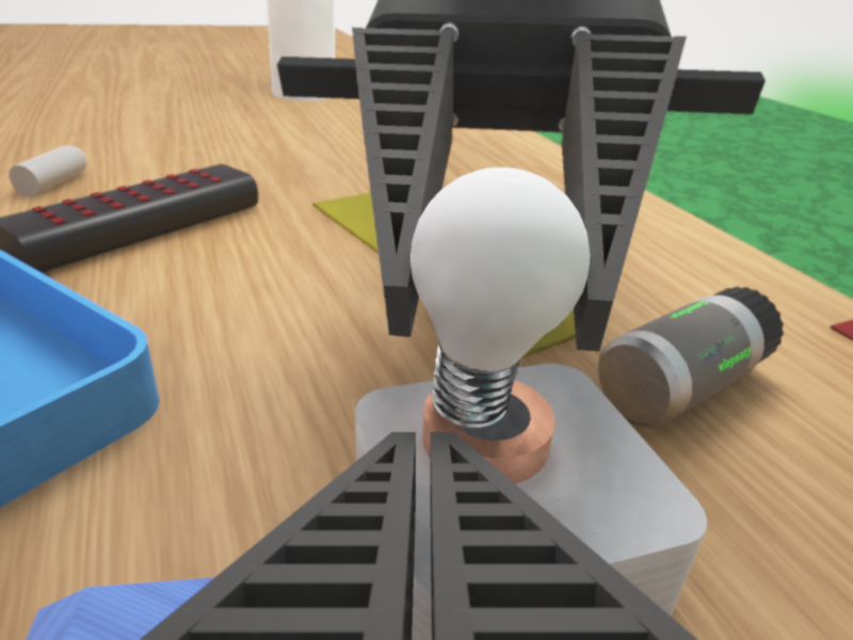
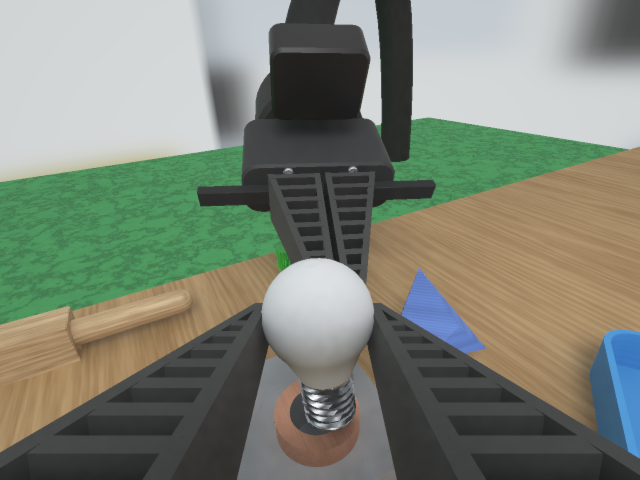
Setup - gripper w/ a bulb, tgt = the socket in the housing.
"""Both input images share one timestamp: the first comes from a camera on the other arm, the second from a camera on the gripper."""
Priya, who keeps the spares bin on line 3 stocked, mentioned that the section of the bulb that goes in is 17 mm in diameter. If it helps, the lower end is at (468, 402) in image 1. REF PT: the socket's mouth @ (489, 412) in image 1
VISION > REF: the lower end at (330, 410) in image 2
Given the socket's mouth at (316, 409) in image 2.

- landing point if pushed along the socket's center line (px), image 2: (330, 412)
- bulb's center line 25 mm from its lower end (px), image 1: (488, 309)
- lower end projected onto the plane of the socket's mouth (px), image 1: (468, 406)
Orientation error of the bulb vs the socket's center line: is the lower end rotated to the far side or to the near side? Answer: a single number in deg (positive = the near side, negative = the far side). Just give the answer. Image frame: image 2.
6
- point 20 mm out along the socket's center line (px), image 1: (499, 333)
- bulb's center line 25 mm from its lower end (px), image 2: (322, 347)
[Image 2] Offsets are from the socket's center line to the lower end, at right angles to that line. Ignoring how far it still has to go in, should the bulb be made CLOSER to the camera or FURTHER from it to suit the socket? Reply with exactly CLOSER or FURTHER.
FURTHER
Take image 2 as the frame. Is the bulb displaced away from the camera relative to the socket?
No
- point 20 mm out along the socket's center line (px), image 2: (313, 365)
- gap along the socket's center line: 1.1 mm
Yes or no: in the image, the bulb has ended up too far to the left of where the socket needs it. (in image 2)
No
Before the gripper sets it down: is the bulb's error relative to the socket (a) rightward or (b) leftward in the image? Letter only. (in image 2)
a
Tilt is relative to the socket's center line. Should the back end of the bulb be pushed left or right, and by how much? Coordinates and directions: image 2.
Right, 4°
